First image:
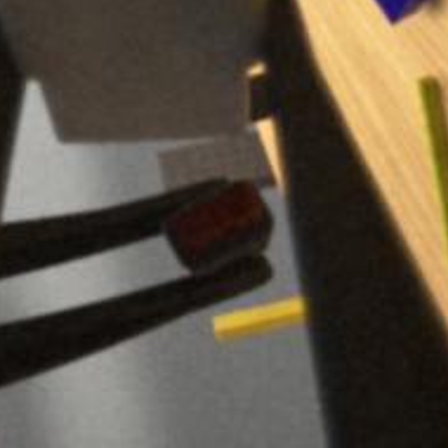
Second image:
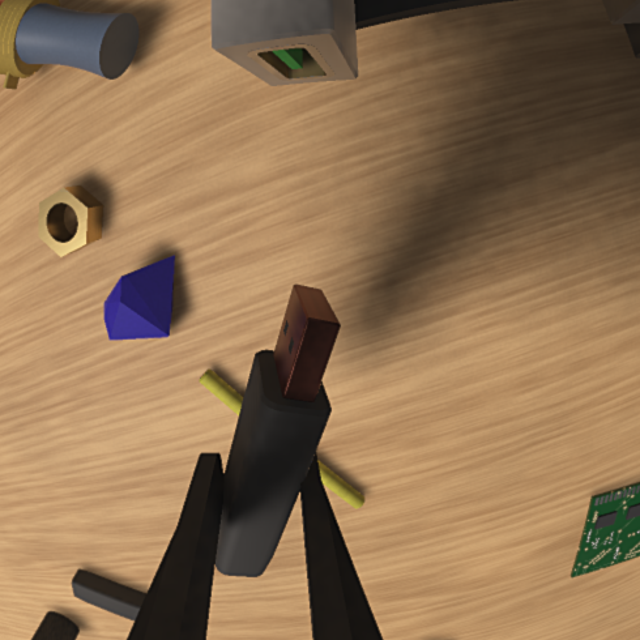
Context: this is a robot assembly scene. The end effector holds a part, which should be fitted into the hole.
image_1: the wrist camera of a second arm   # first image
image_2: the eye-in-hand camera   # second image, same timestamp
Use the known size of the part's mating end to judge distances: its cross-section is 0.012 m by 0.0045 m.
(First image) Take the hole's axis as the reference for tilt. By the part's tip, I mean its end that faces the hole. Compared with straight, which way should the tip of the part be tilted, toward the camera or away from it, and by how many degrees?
Away from the camera, 19°
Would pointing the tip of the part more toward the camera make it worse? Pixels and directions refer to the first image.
Yes
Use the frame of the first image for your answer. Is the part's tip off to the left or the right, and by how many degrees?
The left, 3°
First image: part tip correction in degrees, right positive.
3
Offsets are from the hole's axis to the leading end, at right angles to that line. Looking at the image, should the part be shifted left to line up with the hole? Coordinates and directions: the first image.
Yes
